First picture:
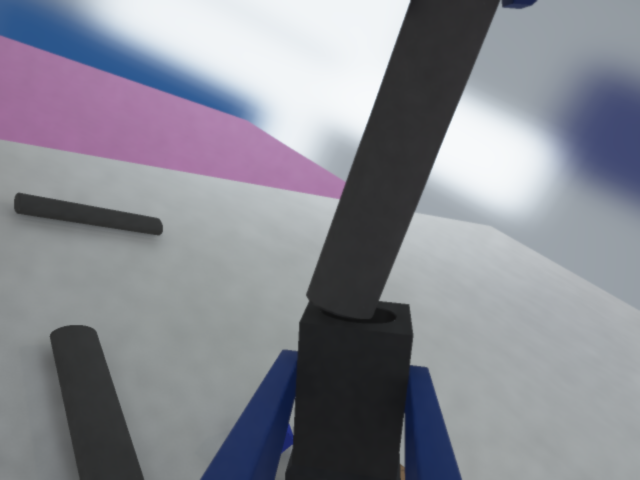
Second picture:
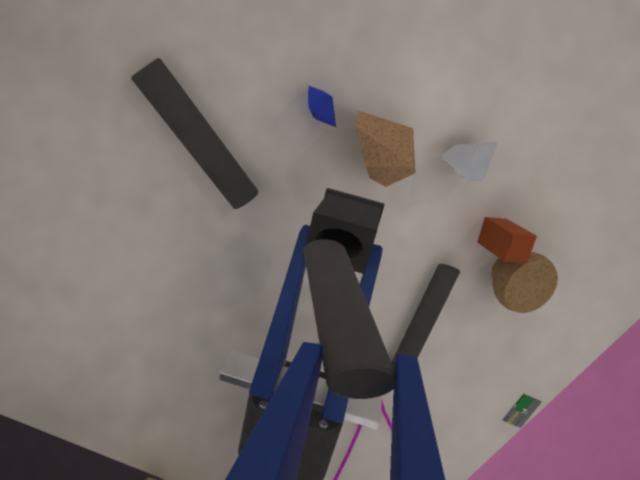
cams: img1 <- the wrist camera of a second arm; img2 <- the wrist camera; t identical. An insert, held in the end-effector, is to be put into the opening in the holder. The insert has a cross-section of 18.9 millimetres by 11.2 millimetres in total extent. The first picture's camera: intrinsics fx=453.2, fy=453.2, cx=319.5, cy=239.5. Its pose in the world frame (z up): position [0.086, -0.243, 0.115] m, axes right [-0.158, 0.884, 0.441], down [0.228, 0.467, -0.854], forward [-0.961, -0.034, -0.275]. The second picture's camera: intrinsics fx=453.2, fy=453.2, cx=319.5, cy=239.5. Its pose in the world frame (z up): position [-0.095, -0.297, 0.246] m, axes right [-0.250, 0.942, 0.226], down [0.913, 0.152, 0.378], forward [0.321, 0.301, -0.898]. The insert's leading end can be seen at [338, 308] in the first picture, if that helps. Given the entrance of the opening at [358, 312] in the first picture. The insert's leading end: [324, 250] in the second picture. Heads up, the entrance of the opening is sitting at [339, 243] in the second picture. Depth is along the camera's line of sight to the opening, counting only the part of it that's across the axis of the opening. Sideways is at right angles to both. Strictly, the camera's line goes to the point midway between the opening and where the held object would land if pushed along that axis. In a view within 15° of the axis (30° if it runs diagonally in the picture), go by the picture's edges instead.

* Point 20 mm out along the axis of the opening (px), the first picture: [364, 242]
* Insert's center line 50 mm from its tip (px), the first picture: [407, 126]
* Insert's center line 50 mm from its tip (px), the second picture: [340, 305]
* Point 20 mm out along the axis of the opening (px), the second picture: [333, 258]
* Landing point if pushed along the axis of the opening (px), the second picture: [325, 249]
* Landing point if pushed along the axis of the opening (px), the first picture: [337, 316]
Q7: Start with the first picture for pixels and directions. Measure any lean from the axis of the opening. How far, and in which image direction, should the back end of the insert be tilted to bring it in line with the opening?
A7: 15° to the left
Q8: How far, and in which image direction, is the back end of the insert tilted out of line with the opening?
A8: 15° to the right
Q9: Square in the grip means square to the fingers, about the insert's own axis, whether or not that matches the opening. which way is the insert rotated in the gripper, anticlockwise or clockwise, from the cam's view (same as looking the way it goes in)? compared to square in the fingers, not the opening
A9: clockwise
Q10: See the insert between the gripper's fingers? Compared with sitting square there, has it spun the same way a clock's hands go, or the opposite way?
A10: It has spun the same way as a clock's hands, by 3°.
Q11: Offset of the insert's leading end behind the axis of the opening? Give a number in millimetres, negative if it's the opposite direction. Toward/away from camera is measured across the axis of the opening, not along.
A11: -3.9
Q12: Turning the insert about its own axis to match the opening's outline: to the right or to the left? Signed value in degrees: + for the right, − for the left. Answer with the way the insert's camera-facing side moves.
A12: -8
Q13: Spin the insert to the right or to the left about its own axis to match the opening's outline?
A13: Left
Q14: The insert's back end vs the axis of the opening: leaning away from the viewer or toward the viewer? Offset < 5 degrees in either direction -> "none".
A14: none
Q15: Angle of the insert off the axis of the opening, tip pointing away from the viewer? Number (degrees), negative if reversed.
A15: 1
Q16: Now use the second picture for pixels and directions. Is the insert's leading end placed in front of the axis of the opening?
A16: No
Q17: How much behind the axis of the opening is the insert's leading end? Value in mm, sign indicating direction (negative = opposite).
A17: 4.9
